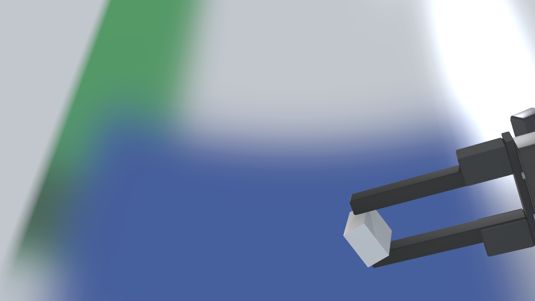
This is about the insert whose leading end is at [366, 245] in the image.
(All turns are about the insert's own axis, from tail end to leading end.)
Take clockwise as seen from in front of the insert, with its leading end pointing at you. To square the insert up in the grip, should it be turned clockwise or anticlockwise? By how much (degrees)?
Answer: clockwise, 18°

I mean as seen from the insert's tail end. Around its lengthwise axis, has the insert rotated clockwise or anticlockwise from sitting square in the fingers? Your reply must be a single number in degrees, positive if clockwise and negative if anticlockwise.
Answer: 18

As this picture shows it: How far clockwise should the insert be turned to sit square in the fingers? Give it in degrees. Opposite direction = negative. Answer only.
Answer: 18
